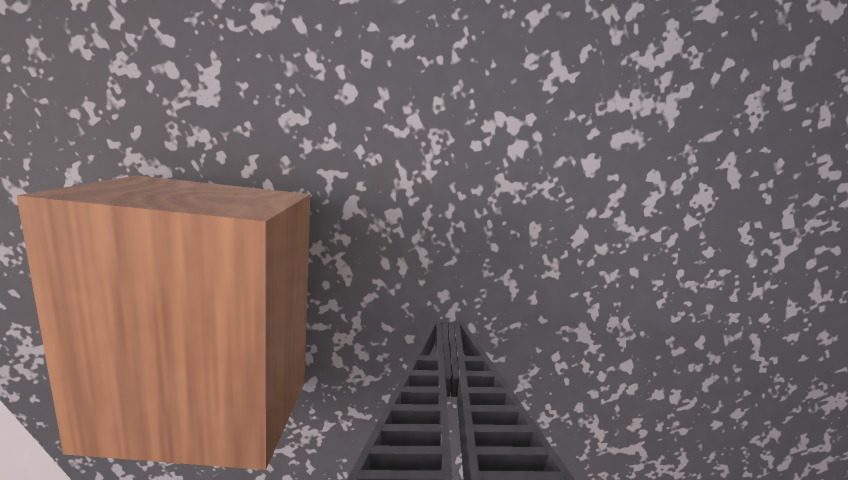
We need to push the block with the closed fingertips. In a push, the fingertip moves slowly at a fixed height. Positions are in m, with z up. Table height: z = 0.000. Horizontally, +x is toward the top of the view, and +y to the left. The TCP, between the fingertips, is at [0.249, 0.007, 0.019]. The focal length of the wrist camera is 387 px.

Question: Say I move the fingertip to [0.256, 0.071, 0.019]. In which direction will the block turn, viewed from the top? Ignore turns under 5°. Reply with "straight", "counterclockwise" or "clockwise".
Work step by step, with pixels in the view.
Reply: The push goes from [446, 330] to [241, 313].
In the view, it goes mostly left.
The center of mass is at [197, 313].
The push's line passes through the center of mass.
Pushing left, through the center of mass, slides it with almost no turn.
Answer: straight
